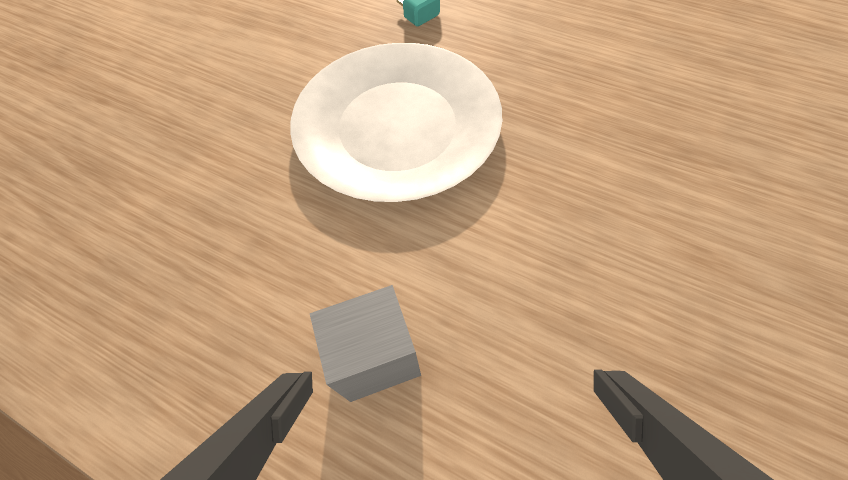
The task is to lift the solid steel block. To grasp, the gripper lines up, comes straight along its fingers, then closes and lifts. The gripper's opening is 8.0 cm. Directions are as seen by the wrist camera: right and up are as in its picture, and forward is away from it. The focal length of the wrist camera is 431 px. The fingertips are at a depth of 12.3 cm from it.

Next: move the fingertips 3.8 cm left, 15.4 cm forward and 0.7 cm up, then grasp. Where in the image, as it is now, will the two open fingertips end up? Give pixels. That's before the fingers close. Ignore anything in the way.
(315, 292) and (438, 290)

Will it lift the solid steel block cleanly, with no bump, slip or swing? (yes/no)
no

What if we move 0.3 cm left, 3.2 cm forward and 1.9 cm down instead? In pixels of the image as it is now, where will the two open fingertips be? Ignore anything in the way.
(327, 406) and (550, 405)
